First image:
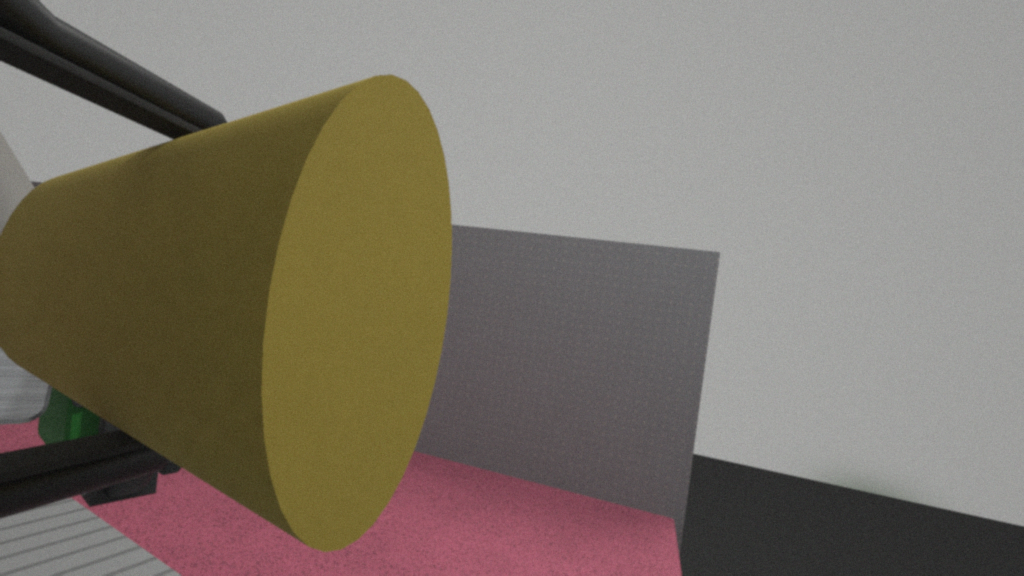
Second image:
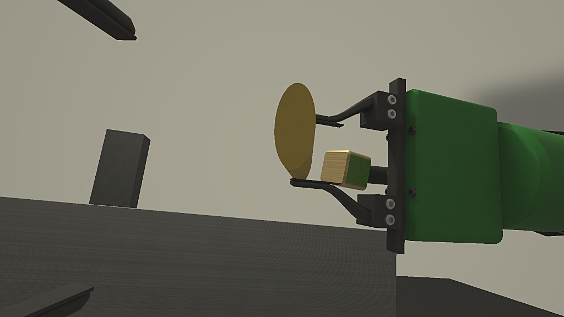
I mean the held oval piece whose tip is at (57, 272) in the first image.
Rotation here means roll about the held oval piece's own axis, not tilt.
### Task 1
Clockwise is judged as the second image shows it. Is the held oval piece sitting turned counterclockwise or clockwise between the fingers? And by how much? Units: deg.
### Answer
0°
